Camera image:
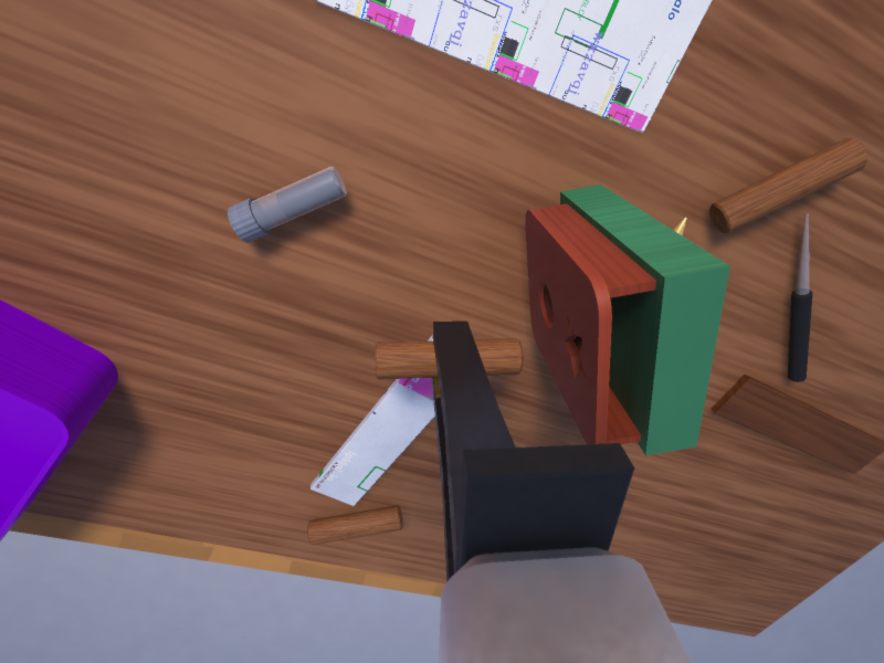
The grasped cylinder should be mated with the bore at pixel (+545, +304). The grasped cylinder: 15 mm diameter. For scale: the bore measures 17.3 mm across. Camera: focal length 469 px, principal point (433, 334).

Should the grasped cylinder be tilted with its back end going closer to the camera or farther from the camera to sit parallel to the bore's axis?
Farther
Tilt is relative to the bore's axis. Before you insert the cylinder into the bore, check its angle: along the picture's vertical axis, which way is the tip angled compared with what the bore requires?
Down
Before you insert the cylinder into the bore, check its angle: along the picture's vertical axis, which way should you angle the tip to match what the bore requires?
Up
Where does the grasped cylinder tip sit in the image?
(518, 356)
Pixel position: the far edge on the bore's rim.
(541, 306)
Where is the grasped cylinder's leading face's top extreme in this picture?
(518, 340)
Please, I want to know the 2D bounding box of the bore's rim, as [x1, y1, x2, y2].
[540, 284, 552, 324]
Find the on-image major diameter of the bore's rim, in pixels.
41
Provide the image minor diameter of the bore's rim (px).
10
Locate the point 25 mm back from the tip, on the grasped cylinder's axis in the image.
(458, 358)
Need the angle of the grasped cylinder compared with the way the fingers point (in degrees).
90.0
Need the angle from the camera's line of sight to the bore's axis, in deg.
77.0
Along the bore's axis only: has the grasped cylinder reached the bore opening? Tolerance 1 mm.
No
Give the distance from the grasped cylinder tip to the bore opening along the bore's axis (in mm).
15.3
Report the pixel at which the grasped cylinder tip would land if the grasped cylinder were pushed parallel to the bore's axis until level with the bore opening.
(555, 350)
